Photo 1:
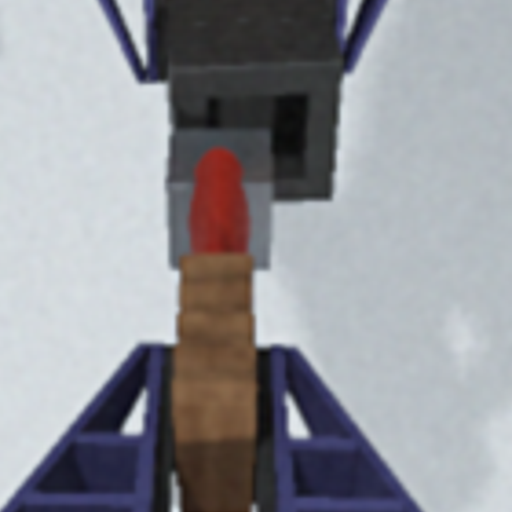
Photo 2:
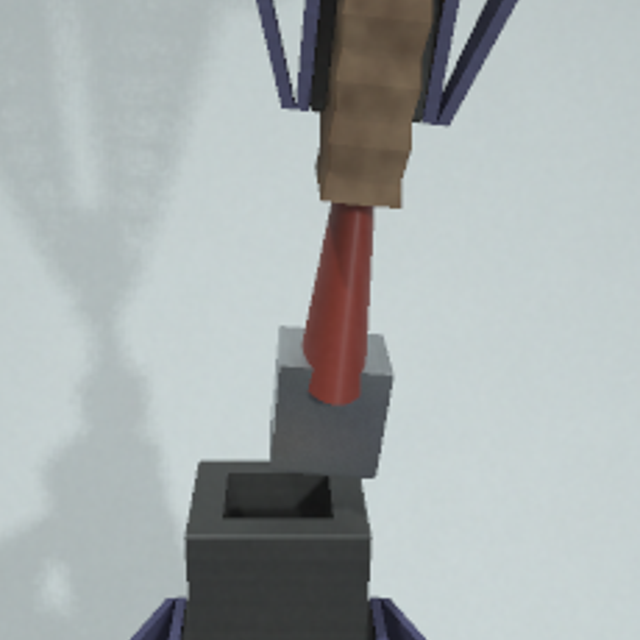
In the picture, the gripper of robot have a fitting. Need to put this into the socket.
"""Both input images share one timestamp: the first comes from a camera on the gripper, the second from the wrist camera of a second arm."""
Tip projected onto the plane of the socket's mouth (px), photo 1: x=217, y=146

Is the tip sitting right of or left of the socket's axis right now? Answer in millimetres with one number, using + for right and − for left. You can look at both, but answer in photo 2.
+6.1

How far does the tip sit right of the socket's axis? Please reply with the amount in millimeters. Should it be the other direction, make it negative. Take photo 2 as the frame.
+6.1
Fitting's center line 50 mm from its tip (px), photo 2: x=373, y=47
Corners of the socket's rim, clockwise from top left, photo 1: x=205, y=97, x=309, y=93, x=304, y=178, x=207, y=183
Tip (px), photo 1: x=220, y=170
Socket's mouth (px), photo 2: x=278, y=494

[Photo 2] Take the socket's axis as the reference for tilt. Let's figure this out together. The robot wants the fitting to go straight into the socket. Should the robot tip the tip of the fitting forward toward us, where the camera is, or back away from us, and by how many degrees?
Forward toward us, 4 degrees.

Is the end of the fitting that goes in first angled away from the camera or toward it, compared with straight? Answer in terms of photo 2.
away
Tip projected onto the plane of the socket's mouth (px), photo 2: x=319, y=492

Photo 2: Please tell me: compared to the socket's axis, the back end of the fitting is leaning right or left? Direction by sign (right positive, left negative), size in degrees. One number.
+5

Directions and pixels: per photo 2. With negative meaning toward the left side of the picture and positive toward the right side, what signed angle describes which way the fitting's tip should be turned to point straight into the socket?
+5°
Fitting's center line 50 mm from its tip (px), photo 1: x=216, y=391

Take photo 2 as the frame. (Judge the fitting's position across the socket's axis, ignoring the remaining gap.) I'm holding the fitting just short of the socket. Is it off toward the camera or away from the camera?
It's off away from the camera.

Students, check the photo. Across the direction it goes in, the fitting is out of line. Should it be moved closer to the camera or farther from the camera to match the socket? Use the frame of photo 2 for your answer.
Closer
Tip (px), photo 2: x=320, y=451
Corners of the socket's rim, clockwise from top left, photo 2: x=228, y=472, x=328, y=472, x=333, y=518, x=222, y=518
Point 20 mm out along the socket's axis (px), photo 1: x=271, y=218
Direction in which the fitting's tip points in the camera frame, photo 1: [0.01, -0.65, 0.76]
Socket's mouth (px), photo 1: x=256, y=139

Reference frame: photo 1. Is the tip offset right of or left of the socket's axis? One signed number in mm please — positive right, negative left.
-6.2

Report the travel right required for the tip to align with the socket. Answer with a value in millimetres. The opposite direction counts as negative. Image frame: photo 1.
+6.2

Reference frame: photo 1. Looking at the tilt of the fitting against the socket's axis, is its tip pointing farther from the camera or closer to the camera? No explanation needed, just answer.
Farther
